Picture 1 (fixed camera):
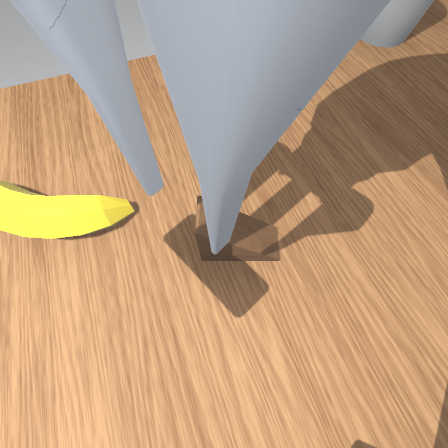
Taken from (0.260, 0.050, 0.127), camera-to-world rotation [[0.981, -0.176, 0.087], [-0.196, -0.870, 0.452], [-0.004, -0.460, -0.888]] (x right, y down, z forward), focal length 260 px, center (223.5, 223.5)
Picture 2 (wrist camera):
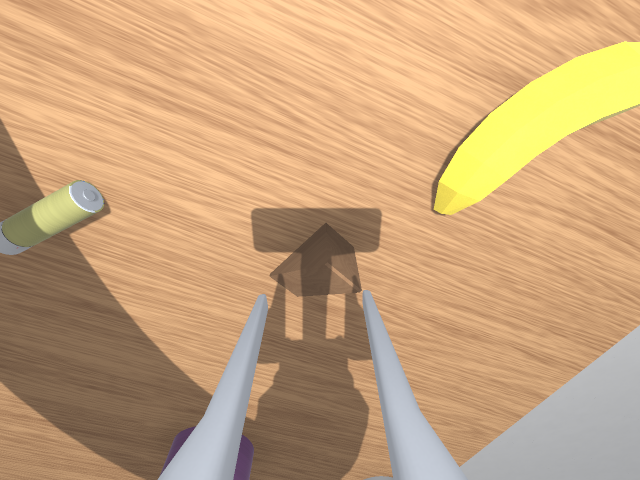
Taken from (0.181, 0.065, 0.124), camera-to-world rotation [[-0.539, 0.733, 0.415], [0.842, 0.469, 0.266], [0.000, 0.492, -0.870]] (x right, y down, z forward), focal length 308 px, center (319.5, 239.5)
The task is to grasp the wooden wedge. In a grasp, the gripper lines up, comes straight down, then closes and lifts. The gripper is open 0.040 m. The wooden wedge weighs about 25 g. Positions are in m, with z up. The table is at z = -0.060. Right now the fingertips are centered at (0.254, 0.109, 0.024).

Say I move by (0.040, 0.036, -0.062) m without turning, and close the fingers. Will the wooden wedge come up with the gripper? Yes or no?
No

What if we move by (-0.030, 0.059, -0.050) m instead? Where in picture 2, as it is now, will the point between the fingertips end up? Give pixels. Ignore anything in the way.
(431, 249)

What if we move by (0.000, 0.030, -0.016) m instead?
(367, 303)

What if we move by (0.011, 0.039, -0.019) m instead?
(367, 320)

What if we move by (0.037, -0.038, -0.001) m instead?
(195, 317)

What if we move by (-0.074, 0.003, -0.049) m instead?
(408, 125)

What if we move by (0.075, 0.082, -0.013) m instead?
(362, 418)

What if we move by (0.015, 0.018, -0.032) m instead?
(328, 292)

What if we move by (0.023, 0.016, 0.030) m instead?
(316, 407)
